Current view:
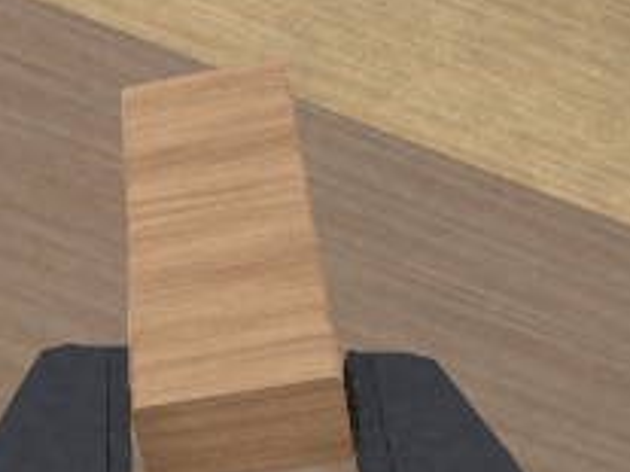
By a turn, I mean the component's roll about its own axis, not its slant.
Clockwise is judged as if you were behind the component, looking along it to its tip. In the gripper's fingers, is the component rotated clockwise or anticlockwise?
anticlockwise
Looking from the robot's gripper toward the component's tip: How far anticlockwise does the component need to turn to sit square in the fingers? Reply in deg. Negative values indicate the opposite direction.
-14
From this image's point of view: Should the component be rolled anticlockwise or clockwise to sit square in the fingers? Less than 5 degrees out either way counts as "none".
clockwise
